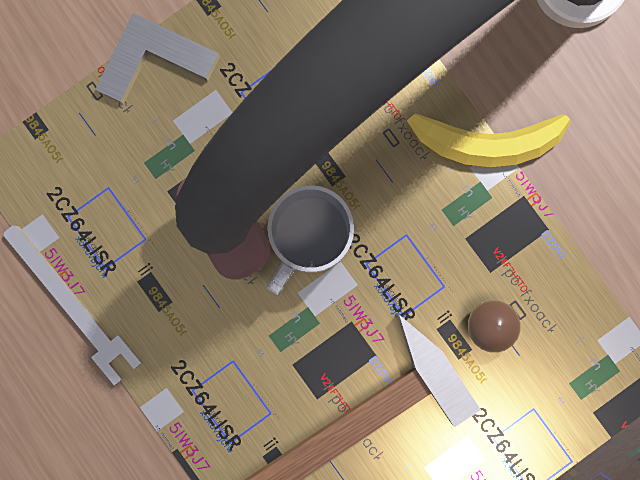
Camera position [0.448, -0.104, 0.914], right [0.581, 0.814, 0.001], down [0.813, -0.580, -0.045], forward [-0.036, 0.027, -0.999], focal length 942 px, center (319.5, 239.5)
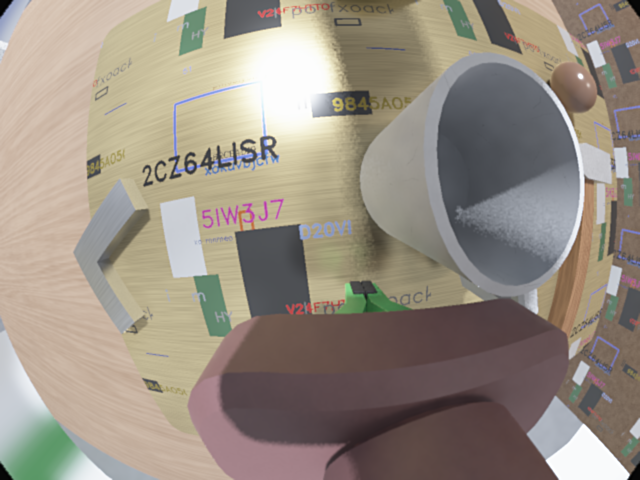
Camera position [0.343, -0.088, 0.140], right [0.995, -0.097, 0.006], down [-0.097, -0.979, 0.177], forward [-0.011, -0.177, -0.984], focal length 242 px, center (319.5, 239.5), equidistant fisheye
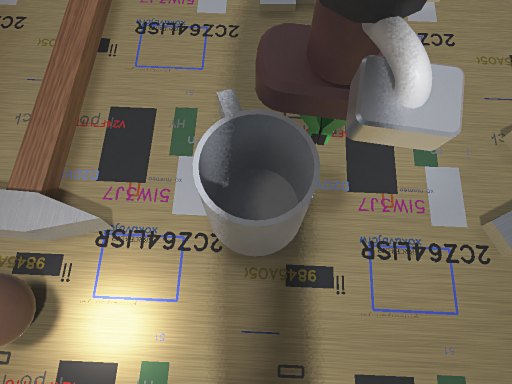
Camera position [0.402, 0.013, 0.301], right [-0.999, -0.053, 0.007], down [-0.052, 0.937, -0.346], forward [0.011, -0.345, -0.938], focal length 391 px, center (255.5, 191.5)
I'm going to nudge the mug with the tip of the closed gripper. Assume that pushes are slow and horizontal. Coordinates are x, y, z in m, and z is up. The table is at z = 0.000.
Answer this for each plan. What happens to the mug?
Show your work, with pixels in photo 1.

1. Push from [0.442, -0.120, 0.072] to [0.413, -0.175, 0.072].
Center of mass: [307, 237]
Path: [301, 287] to [231, 296]
Looking along the push, its line passes 0.045 m left of the center of mass.
Pushing on the left turns it clockwise.
Answer: It slides, and turns clockwise by about 20° (seen from above).
